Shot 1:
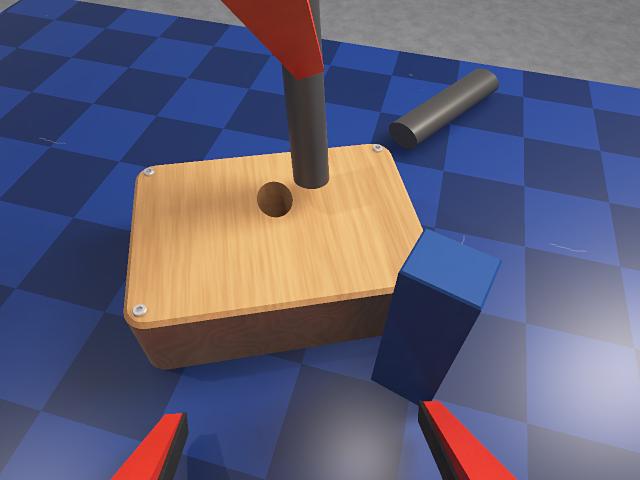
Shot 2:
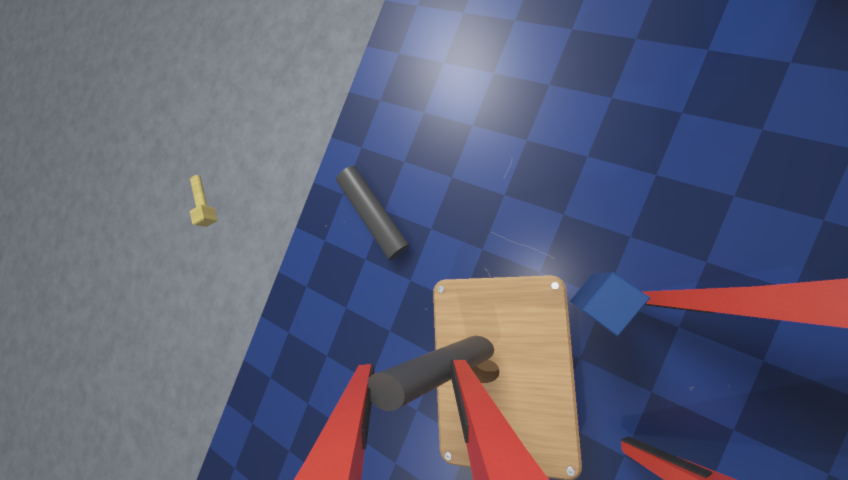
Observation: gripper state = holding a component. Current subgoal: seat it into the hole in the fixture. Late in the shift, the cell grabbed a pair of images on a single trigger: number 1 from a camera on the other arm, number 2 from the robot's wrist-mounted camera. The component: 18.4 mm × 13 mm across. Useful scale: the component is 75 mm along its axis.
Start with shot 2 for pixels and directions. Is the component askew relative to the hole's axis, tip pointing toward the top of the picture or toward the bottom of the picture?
up
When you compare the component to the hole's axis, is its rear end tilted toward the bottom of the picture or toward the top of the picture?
down
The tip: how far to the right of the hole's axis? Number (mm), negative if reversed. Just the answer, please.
-0.6
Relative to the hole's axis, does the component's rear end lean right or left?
left
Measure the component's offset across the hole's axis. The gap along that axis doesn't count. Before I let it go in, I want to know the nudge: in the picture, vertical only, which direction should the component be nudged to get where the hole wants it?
Down
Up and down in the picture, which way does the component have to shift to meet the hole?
Down
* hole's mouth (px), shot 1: (274, 198)
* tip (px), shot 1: (311, 177)
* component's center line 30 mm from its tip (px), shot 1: (304, 94)
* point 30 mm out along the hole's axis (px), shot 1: (270, 133)
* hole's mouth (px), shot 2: (482, 370)
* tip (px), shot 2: (478, 348)
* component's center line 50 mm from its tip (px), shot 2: (424, 373)
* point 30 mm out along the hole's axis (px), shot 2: (472, 386)
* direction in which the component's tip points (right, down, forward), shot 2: [0.58, 0.05, 0.82]
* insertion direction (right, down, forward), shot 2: [0.32, 0.11, 0.94]
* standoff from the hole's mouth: 8.8 mm
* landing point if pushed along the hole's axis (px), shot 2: (480, 345)
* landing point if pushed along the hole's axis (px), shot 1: (311, 194)
